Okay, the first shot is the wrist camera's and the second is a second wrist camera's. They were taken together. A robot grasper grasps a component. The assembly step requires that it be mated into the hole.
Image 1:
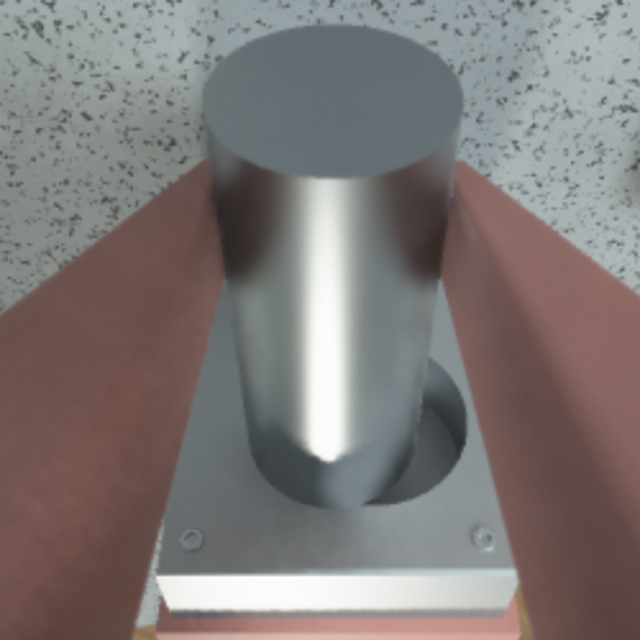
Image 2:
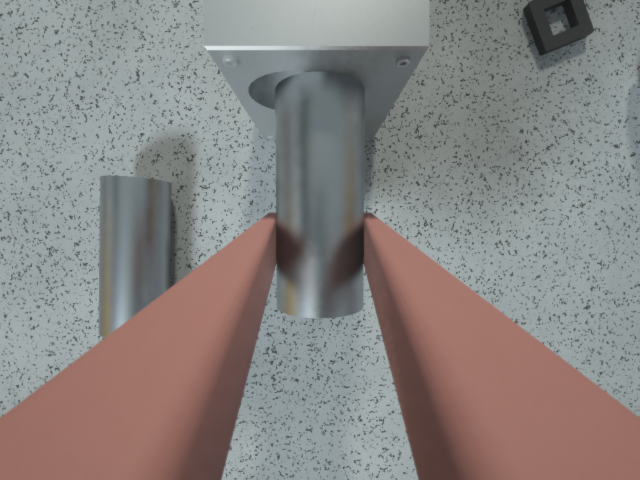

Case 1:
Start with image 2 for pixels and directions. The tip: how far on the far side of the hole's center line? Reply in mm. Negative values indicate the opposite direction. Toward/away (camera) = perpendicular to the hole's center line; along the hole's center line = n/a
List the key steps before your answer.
Image 2: tip at x=320, y=92, hole at x=299, y=95
Image 1: tip at x=332, y=428, hole at x=372, y=415
Let g be the gap along the axis, d the offset away from image 2's camera, and s the offset to the right in image 2
s ≈ 7.5 mm
In image 2 it looks -1.0 mm out along the axis: 0.93 g + 0.38 d - 0.01 s = -1.0
In image 1 it looks -3.0 mm out along the axis: 0.52 g + 0.85 d - 0.05 s = -3.0
Solving: g = 0.4 mm, d = -3.3 mm
Final answer: -3.3
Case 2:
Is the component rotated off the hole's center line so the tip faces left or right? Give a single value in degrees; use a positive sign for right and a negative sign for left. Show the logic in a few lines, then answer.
Tip at x=320, y=92
50 mm back along its center line: x=320, y=234
If it were straight, that would be at x=320, y=234
The difference has a component of 0.1 px left
At about 2.78 px/mm, that's 0.1 / 2.78 = 0.0 mm
Its rear end leans asin(0.0 / 50) = 0° that way
Final answer: 0
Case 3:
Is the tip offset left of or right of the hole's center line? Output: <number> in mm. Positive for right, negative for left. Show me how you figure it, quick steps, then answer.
Tip at x=320, y=92, hole at x=299, y=95
Gap along the axis ≈ 0.4 mm
Pushed straight in, it lands at x=320, y=91
Its miss has a component of 20.9 px right
Scale that way ≈ 2.8 px/mm
Offset = 20.9 / 2.8 = 7.5 mm
Final answer: 7.5
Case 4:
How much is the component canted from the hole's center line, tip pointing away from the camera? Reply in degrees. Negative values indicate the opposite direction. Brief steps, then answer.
If it were straight, the component would be seen about 67° from end-on
It's seen about 68° from end-on
Its rear end leans 68 - 67 = 1° farther from the camera, so its tip points closer to the camera
Final answer: -1
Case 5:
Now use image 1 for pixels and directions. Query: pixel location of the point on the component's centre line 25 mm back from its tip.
x=332, y=348
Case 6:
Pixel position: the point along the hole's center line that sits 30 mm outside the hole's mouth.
x=378, y=318
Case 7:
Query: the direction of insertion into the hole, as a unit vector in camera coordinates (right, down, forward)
[0.00, 0.69, 0.72]
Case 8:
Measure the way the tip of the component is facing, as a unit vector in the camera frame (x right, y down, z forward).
[0.00, 0.71, 0.71]
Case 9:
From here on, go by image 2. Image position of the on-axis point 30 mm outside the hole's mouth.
x=299, y=178
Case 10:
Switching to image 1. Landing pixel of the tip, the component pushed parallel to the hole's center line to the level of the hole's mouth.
x=332, y=429
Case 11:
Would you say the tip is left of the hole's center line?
yes
